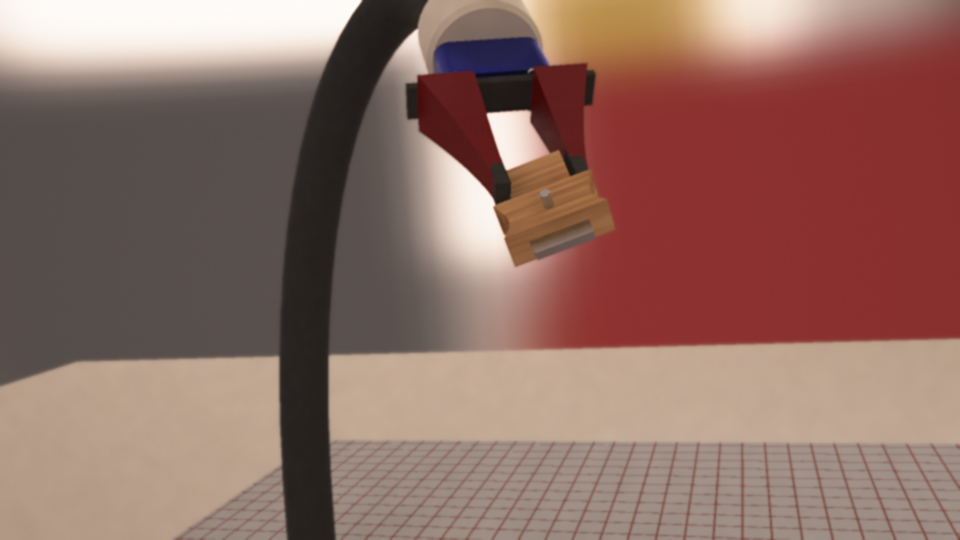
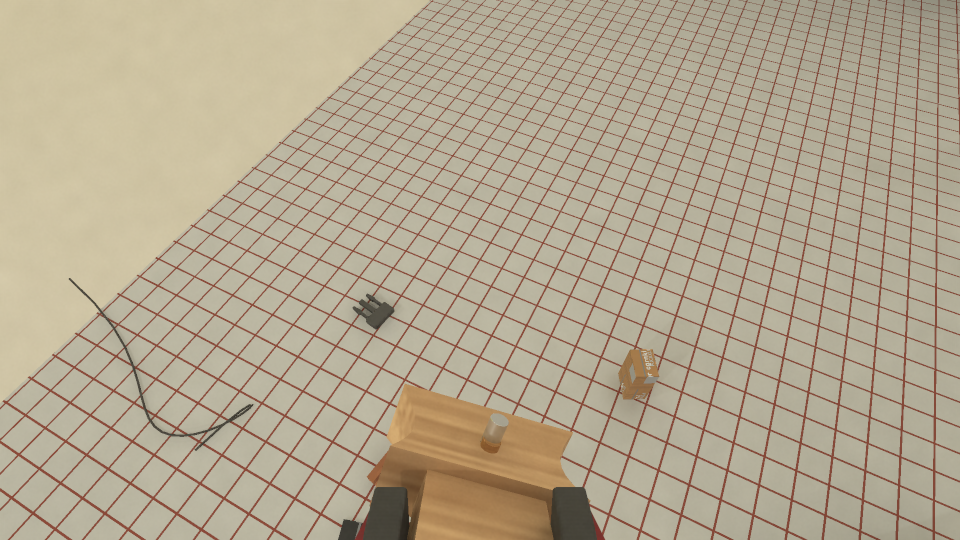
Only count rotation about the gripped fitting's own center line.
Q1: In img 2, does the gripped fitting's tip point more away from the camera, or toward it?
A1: Away

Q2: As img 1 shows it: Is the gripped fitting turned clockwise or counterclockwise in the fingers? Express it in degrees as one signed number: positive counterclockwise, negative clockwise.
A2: 19

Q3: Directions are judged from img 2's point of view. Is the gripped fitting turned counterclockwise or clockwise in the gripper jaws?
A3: Clockwise
